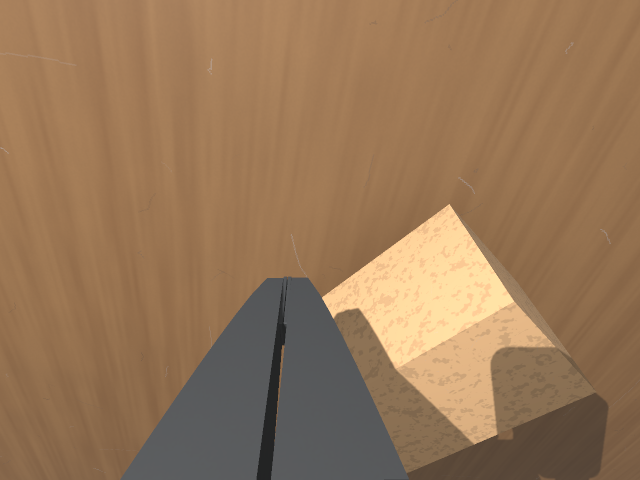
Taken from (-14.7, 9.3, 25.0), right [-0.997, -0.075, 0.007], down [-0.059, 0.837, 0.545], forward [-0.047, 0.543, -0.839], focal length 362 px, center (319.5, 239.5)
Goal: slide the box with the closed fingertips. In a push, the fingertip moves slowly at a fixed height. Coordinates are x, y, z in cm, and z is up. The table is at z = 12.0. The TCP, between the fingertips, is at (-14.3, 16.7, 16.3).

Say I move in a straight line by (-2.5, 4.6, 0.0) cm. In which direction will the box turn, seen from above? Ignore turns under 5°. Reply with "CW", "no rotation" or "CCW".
CCW
